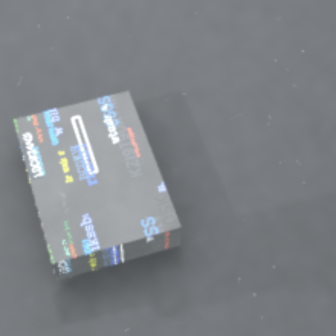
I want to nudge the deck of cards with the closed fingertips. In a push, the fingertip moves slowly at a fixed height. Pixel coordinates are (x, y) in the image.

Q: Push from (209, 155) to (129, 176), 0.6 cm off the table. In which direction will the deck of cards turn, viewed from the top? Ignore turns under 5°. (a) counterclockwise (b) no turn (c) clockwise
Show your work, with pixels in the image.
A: In the image, it goes mostly left.
The center of mass is at (94, 180). Projected to the push's height, it's at (95, 184).
The push's line passes through the center of mass.
Pushing left, through the center of mass, slides it with almost no turn.
Answer: b
